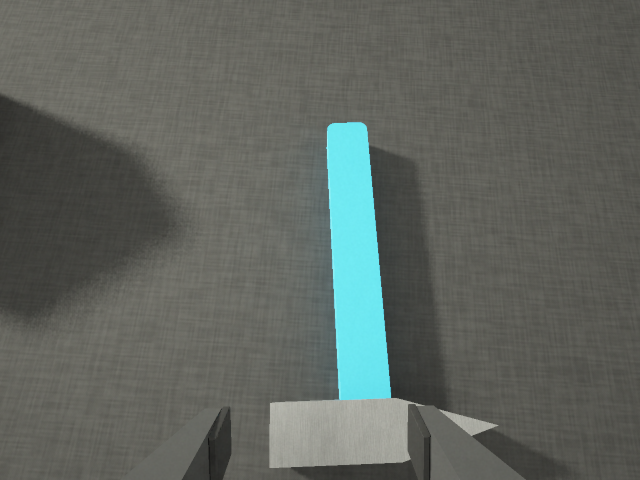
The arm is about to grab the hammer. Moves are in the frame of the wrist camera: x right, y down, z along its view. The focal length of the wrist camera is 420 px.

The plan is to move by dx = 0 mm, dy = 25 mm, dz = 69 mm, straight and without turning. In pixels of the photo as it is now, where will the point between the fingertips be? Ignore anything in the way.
(319, 416)

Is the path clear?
Yes

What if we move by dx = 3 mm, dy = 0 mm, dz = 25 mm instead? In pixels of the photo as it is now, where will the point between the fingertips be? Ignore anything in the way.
(327, 396)

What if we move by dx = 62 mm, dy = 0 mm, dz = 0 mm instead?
(530, 428)
